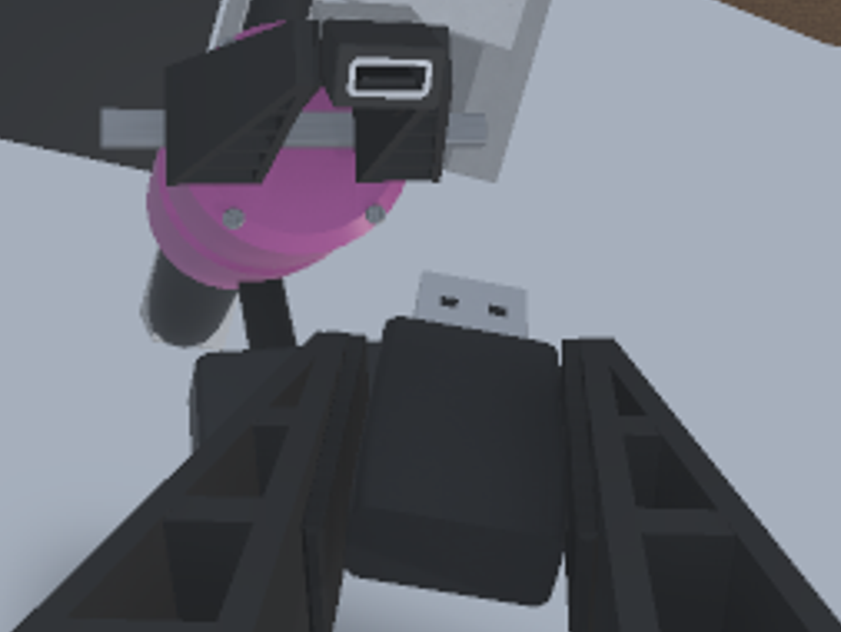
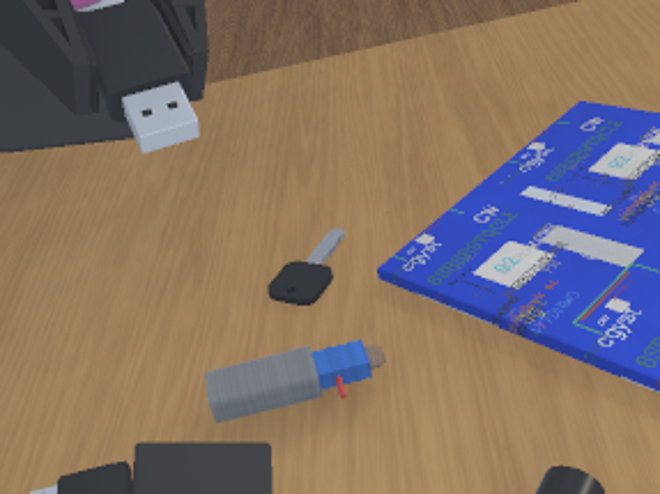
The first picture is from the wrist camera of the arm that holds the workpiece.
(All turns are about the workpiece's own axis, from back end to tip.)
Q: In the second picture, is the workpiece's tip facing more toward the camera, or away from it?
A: Toward

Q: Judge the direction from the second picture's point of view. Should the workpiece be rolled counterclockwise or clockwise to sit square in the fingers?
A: Clockwise

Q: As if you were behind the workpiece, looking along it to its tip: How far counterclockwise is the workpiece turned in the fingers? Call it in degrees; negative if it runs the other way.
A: -11
